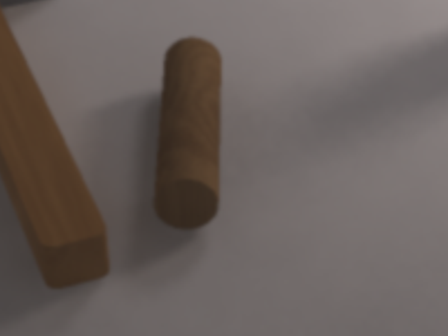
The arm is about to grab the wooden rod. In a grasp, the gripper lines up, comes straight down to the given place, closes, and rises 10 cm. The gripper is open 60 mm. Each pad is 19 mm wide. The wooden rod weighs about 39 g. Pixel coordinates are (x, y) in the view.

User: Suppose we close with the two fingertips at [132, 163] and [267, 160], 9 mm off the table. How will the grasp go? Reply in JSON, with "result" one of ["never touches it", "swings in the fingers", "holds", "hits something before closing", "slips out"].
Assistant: {"result": "holds"}
